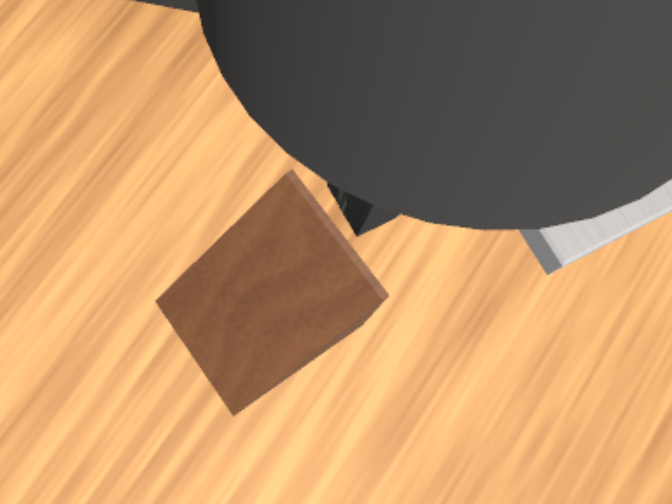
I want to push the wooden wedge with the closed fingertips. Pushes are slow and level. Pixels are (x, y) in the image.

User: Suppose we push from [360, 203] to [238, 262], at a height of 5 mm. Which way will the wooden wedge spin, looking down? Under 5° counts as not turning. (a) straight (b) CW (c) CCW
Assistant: c

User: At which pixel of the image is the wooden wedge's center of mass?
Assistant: [279, 291]
